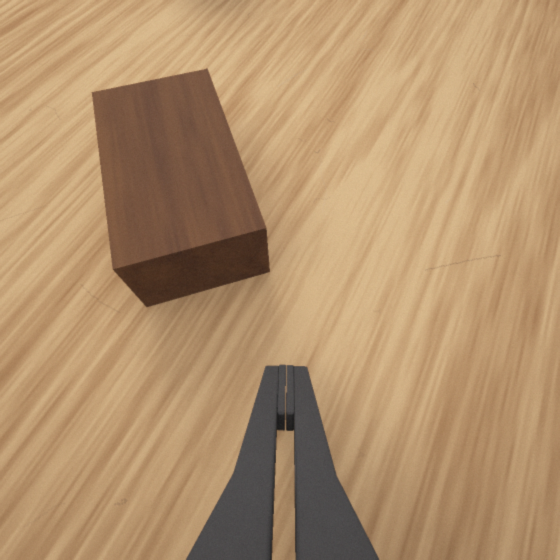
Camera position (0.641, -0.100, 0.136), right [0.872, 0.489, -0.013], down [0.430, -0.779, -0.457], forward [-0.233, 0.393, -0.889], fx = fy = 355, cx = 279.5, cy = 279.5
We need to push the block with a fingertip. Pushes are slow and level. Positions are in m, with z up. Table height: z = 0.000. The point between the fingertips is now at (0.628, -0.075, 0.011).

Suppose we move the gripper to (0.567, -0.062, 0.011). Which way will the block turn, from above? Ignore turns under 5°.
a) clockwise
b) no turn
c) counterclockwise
a

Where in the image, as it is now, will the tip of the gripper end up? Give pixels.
(169, 270)
